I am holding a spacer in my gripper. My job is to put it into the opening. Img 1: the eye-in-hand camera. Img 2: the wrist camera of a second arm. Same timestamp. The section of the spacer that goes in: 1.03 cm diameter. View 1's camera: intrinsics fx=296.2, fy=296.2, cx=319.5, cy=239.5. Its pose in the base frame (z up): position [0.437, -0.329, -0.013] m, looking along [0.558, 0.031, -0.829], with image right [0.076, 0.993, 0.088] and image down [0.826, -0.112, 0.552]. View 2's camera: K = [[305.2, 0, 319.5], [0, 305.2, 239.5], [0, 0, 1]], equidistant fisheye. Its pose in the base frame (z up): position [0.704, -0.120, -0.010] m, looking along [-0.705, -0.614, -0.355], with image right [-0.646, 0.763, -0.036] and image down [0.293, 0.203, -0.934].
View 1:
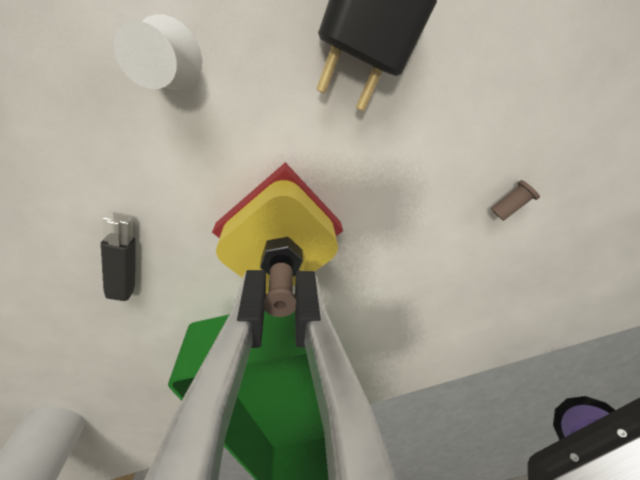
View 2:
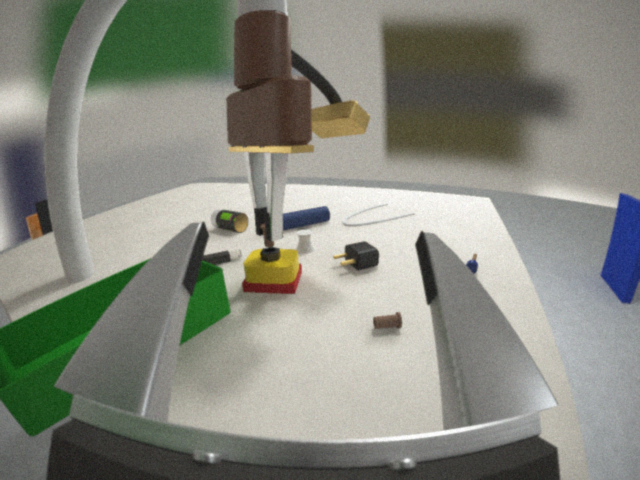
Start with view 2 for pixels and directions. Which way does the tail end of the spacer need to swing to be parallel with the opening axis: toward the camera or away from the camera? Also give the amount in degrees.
0°
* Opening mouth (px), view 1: [281, 264]
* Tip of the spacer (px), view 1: [281, 271]
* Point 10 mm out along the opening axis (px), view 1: [281, 278]
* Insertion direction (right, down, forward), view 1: [-0.09, -0.55, 0.83]
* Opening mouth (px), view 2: [270, 250]
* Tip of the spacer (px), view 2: [269, 245]
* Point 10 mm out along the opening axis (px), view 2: [269, 240]
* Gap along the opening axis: 5.5 mm
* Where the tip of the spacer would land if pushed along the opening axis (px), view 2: [270, 250]
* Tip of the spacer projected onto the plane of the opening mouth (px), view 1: [281, 264]
